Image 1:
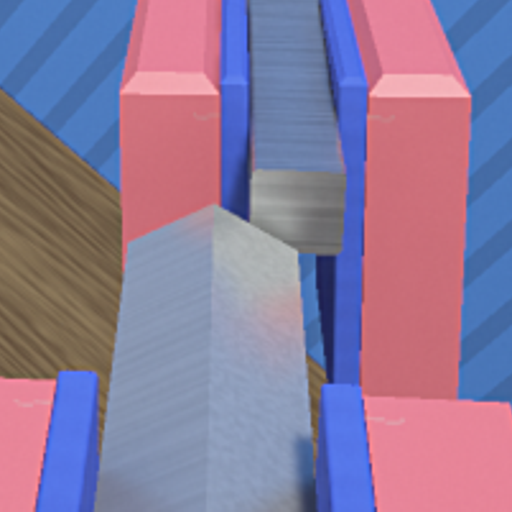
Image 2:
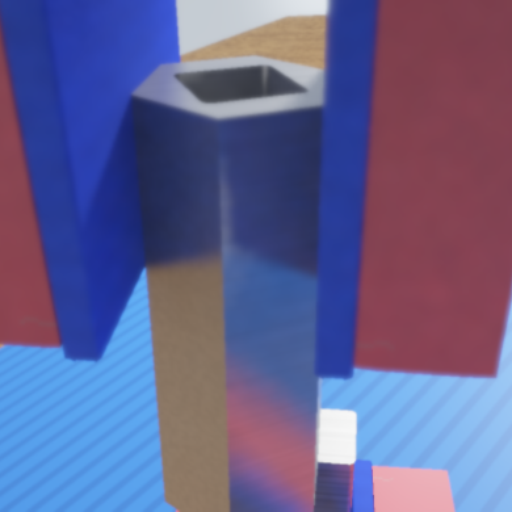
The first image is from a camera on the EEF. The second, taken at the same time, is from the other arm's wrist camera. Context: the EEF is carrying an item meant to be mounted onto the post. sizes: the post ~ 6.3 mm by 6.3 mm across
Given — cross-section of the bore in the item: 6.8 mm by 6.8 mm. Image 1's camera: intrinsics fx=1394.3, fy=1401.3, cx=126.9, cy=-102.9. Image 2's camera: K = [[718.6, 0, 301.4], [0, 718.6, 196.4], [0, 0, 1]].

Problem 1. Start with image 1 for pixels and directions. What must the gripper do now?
Twist the item 29.6° clockwise, as seen from its back end. Shift the item 6.0 mm right and 5.5 mm closer to the camera. Then push it straight on.
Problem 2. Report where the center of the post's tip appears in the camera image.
[297, 212]
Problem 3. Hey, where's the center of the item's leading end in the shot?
[211, 286]
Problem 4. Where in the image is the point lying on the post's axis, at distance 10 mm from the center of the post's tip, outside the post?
[304, 299]
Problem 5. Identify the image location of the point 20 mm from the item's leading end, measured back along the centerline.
[205, 495]
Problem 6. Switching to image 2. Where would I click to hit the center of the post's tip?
[319, 434]
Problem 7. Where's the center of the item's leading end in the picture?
[245, 477]
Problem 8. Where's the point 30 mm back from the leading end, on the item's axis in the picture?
[239, 130]
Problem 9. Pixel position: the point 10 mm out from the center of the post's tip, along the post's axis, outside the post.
[323, 342]
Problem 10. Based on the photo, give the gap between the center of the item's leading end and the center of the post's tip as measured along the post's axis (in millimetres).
0.3 mm
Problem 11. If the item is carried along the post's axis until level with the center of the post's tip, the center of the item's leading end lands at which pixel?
[245, 480]
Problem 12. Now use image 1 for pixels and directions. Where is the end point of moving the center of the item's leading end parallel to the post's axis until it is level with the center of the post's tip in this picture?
[211, 283]
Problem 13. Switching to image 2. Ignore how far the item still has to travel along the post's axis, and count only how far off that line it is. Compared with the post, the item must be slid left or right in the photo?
Right
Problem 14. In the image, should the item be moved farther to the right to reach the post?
Yes
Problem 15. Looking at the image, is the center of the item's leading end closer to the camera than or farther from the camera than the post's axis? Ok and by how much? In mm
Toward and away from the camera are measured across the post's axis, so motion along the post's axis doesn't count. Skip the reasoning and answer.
Closer, 5.3 mm
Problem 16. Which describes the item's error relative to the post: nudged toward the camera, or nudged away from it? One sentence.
It's nudged toward the camera.
